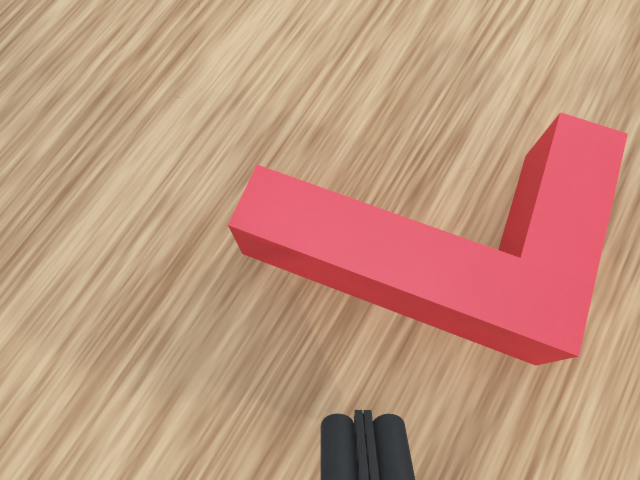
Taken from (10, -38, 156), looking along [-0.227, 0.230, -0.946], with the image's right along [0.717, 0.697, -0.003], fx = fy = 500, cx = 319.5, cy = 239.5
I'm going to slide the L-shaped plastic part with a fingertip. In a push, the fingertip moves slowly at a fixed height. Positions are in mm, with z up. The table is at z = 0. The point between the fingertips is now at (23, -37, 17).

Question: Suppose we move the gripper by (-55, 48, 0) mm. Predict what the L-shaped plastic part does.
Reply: It slides, and turns clockwise by about 30° (seen from above).
